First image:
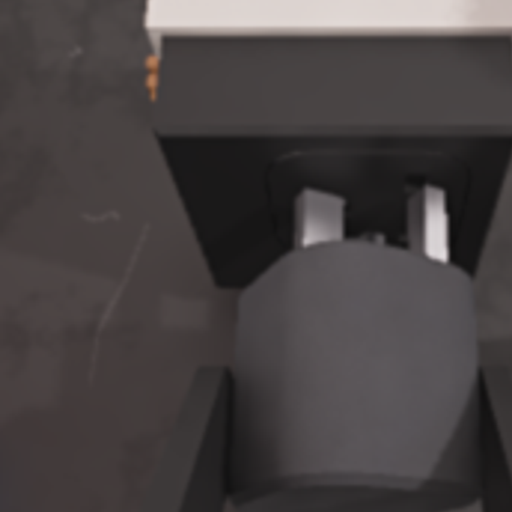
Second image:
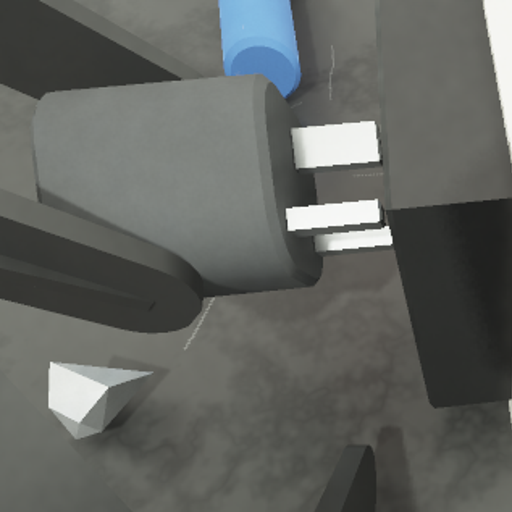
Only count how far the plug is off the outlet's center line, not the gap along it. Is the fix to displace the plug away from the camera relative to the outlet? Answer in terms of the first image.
Yes

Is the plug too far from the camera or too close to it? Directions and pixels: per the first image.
Too close to the camera, by 6.3 mm.

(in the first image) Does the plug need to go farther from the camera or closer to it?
Farther from the camera, by 6.3 mm.

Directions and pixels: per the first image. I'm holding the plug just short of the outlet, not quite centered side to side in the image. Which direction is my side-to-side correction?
Rightward.

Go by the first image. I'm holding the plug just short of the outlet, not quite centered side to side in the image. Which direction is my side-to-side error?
Leftward.

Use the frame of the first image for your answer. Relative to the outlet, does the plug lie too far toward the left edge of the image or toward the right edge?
It lies too far toward the left edge.

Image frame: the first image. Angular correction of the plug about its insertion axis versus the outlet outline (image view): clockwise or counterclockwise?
counterclockwise

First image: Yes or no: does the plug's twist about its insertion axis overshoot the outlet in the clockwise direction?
Yes
